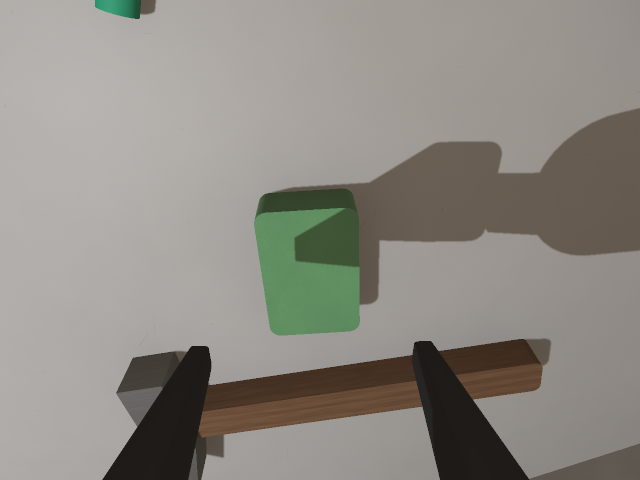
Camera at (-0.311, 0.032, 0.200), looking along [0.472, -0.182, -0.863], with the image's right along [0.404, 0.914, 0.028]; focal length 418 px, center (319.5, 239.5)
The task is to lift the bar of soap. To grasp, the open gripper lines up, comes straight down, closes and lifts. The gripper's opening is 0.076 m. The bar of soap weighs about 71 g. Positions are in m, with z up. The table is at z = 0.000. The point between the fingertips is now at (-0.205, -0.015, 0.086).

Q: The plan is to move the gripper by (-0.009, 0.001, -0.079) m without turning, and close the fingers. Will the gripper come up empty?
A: No.

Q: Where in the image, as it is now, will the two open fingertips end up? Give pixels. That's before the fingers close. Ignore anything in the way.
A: (231, 231) and (376, 229)

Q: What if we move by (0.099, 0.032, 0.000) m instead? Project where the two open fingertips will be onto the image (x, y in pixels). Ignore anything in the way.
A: (379, 471) and (539, 466)

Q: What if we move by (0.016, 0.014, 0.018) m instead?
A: (259, 411) and (475, 405)
